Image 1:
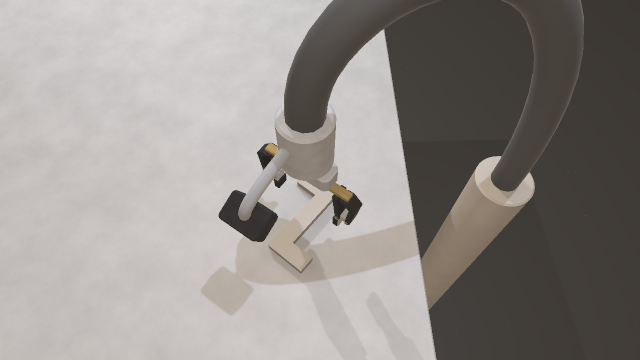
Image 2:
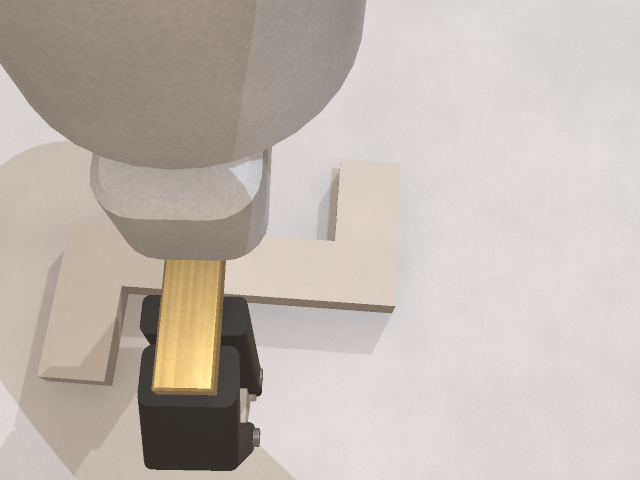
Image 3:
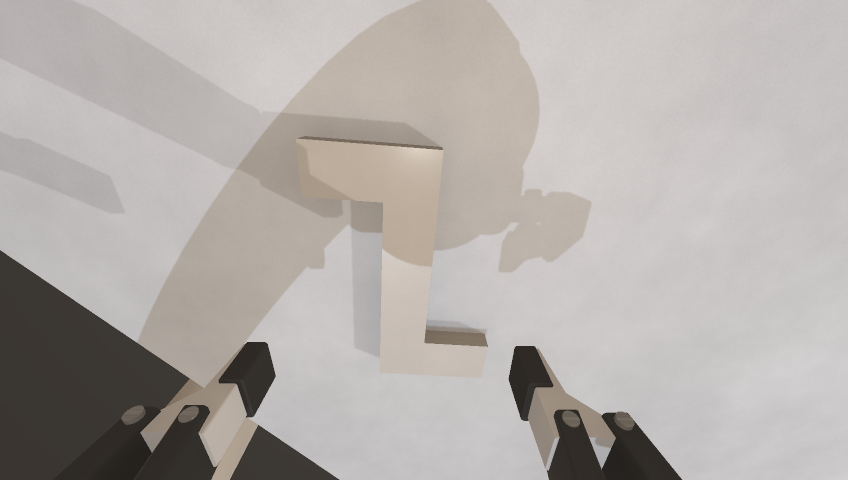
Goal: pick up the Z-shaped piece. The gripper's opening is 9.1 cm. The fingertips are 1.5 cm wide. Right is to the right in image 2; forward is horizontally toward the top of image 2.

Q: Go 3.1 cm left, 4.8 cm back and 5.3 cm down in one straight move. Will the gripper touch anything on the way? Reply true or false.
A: true
